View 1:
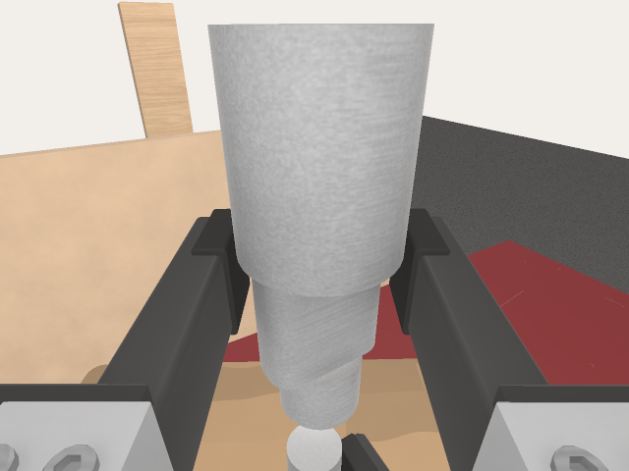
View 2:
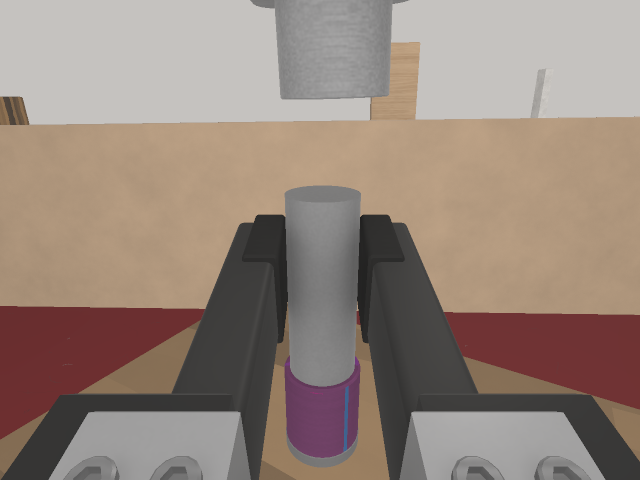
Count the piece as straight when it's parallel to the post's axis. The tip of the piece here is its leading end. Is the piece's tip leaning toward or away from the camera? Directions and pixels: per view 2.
It's leaning away from the camera.
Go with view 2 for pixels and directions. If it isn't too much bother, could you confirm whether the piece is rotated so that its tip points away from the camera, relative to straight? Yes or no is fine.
Yes
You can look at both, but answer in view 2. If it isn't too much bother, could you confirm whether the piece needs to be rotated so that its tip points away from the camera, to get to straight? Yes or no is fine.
No
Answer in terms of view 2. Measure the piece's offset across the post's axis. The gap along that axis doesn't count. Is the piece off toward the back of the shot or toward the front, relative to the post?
Toward the back
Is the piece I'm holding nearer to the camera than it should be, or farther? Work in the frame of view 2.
It's farther than it should be.
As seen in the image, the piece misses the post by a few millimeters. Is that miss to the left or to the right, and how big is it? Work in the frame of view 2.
To the right, 2.6 mm
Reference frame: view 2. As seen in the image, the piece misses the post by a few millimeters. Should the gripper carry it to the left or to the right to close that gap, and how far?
To the left, 2.6 mm
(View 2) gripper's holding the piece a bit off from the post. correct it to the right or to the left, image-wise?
to the left
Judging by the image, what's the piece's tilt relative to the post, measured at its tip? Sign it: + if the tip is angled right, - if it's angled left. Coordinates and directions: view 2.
2°
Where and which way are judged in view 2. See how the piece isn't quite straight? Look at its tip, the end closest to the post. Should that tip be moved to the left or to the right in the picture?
Left
